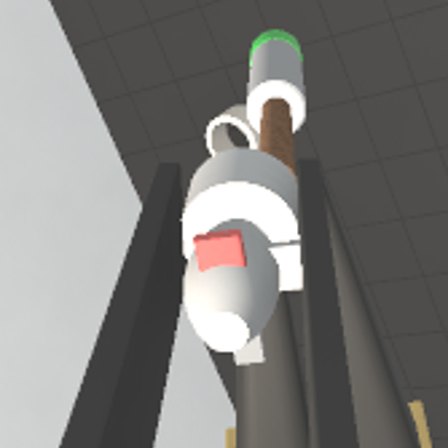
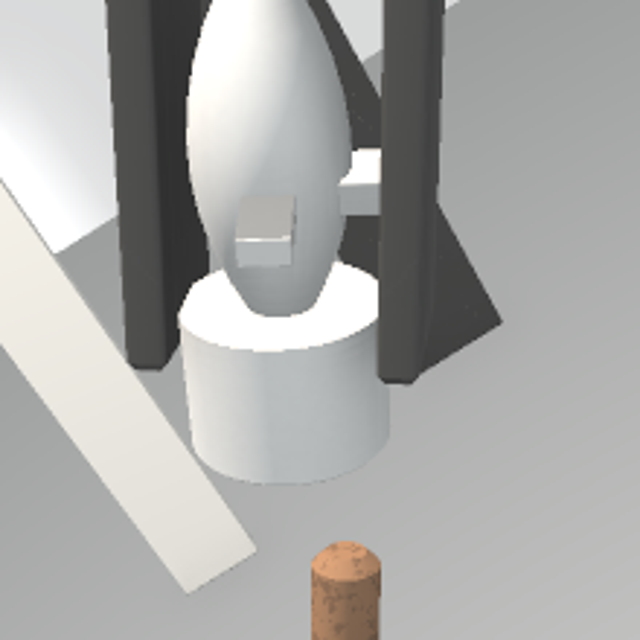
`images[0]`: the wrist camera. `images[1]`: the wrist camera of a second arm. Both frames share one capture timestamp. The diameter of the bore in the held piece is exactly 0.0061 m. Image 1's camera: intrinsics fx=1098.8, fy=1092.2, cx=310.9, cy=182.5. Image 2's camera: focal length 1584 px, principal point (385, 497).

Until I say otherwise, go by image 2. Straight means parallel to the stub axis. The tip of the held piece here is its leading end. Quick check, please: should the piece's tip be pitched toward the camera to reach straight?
Yes
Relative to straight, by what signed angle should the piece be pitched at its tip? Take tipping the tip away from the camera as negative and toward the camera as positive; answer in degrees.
+6°
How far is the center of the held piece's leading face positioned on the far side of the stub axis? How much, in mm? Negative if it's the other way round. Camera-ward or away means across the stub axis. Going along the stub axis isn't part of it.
+1.7
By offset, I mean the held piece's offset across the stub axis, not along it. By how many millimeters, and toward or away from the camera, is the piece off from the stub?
1.7 mm away from the camera.
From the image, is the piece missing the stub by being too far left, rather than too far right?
Yes
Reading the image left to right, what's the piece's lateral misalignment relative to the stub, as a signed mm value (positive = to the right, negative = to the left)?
-4.4 mm
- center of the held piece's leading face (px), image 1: (244, 198)
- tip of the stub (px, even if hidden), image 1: (276, 183)
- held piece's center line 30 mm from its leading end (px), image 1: (228, 308)
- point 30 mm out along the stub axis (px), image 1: (277, 257)
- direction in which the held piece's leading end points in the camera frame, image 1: [0.01, -0.42, 0.91]
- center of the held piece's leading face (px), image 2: (291, 434)
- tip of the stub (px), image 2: (346, 550)
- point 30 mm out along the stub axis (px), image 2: (349, 188)
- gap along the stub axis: 9.6 mm
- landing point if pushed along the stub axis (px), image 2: (292, 541)
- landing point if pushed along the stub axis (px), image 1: (246, 177)
